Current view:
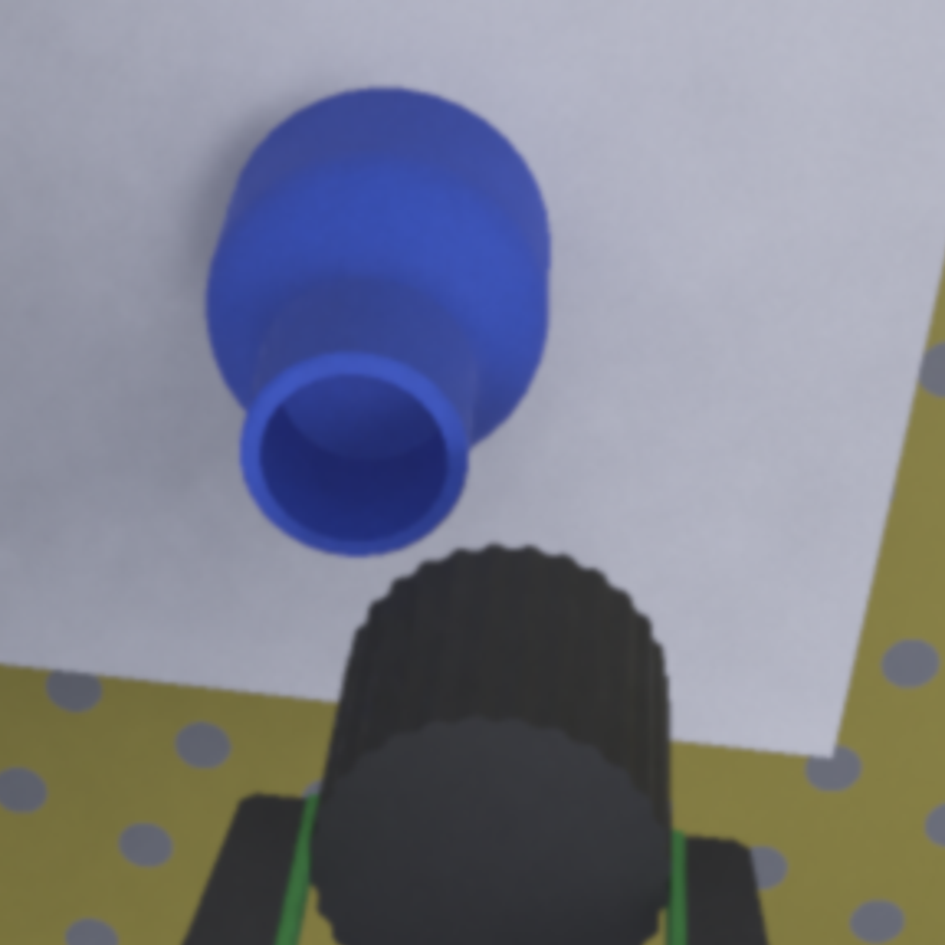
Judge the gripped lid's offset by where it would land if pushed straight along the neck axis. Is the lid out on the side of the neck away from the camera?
Yes
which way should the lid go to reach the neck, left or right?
left
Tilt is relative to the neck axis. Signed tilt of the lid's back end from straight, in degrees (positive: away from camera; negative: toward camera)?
-2°
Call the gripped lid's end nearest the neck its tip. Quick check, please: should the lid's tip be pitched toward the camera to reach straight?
Yes
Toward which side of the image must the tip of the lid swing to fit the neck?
Left
